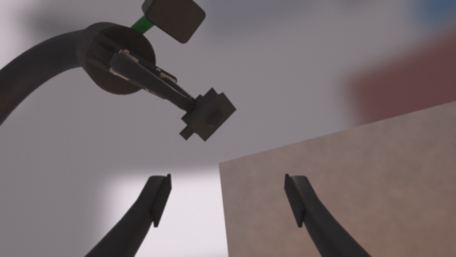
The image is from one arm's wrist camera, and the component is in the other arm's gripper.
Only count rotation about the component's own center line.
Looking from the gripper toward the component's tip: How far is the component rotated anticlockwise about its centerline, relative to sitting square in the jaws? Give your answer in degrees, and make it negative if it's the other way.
18.1
